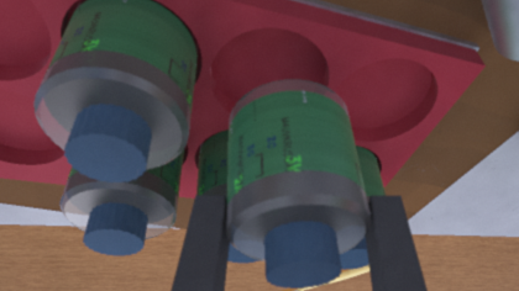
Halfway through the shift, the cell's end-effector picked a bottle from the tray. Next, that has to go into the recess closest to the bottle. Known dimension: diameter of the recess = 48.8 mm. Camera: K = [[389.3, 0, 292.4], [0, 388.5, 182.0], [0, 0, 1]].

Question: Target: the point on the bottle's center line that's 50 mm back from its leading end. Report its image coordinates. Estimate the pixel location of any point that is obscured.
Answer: (300,242)

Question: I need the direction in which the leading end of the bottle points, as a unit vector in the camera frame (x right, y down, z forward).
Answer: [-0.08, -0.83, 0.56]

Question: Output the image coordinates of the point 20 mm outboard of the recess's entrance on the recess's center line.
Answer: (272,116)

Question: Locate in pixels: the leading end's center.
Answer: (288,121)

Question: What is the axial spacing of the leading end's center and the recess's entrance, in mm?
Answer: 23.0 mm

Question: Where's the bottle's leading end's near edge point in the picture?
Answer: (286,80)

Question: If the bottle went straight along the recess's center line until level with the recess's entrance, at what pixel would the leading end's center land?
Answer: (284,82)

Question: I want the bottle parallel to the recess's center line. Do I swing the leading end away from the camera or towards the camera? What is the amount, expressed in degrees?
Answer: away, 2.7 deg

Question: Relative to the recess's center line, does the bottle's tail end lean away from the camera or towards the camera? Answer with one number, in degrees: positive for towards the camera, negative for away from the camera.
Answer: -2.7

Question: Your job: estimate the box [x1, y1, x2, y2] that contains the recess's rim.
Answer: [209, 28, 329, 124]

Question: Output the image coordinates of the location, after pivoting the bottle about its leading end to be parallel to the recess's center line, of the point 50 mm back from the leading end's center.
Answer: (301,239)

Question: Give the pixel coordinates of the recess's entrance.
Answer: (270,82)

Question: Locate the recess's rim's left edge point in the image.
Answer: (210,87)

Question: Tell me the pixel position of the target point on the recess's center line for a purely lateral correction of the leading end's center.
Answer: (273,121)
